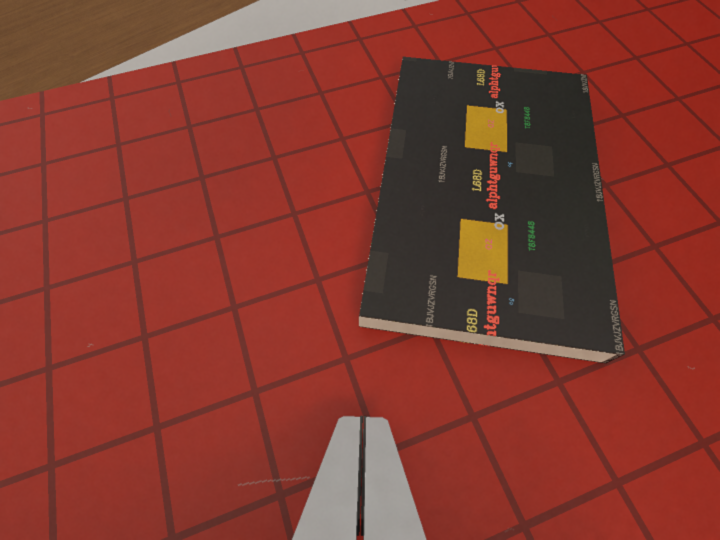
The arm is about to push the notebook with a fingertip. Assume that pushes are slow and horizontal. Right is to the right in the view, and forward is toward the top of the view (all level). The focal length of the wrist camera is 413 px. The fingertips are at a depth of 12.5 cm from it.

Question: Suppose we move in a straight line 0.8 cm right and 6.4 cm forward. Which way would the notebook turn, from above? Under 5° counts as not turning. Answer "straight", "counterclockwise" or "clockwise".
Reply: clockwise

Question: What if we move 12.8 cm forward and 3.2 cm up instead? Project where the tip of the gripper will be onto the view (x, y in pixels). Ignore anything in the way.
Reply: (362, 50)
